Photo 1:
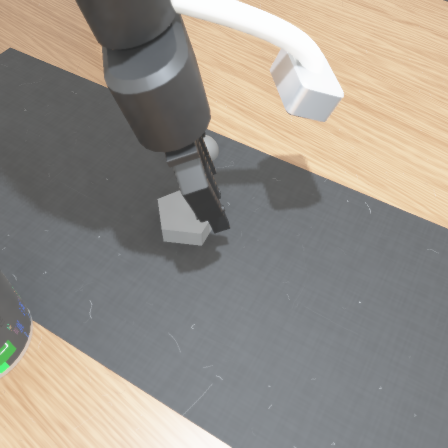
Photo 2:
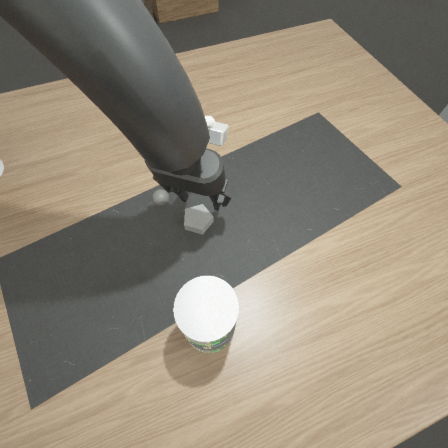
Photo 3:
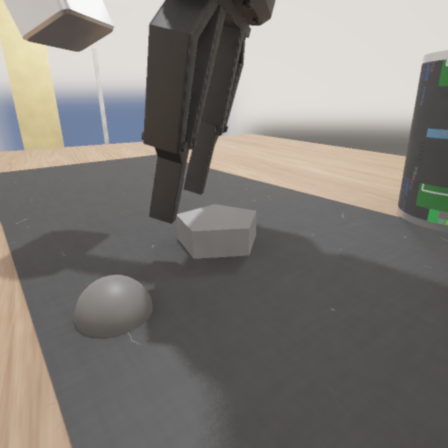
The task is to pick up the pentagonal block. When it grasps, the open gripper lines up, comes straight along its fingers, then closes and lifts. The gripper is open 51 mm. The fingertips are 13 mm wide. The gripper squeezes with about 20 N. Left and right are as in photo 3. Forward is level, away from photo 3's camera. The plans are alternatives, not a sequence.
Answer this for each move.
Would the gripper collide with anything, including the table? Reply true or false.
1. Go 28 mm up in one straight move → false
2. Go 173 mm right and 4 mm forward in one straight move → true
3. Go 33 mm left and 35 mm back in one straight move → false
